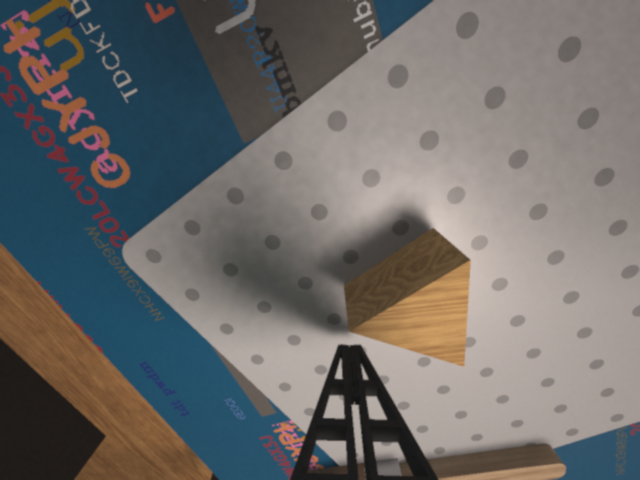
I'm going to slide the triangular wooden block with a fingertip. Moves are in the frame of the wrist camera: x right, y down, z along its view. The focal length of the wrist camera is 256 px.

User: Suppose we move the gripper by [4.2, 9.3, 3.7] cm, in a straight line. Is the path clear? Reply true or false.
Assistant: true

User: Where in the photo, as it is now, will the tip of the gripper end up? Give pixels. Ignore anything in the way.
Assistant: [403, 459]

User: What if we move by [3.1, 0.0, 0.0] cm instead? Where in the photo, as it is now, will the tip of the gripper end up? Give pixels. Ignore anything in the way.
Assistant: [405, 348]

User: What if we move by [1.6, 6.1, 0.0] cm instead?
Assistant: [378, 459]

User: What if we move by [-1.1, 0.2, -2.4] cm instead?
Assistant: [330, 373]
